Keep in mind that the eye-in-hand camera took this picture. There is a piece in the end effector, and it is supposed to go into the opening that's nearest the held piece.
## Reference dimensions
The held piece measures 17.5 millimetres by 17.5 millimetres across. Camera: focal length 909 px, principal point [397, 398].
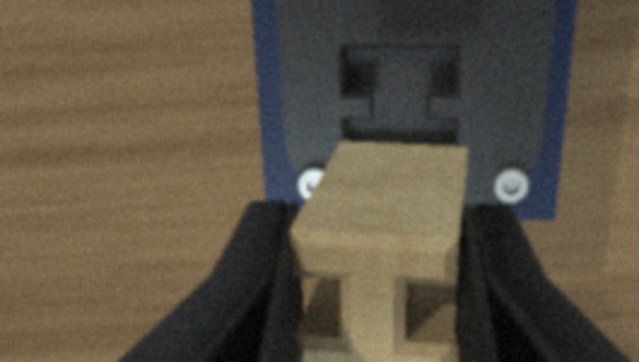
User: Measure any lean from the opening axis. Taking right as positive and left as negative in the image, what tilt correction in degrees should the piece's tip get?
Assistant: -6°
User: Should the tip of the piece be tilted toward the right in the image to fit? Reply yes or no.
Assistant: no
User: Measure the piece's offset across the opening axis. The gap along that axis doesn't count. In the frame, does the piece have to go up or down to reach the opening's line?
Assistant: It has to go up in the frame.
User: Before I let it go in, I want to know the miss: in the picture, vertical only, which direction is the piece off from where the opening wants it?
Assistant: Down
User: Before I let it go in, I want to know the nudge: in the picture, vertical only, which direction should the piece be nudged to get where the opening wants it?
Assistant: Up
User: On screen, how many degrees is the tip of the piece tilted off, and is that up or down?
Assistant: 2°, down
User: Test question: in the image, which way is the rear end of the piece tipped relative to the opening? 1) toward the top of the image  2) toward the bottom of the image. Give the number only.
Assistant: 1
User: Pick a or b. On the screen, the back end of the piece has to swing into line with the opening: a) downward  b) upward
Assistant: a
